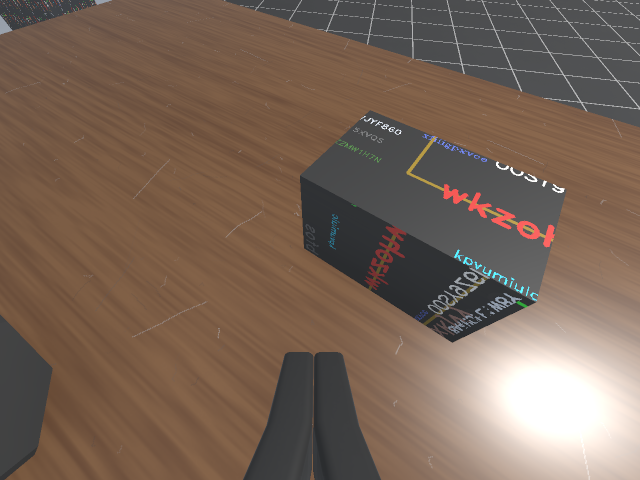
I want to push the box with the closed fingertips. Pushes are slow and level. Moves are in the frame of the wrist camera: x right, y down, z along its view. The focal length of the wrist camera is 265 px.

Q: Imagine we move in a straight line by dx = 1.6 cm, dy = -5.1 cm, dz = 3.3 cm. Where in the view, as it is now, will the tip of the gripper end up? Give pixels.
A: [350, 231]

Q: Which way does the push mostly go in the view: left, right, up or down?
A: up

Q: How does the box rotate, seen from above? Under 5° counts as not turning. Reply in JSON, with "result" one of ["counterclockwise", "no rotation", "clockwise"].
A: {"result": "clockwise"}

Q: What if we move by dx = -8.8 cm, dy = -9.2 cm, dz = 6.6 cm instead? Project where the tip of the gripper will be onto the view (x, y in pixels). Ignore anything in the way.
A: [166, 164]
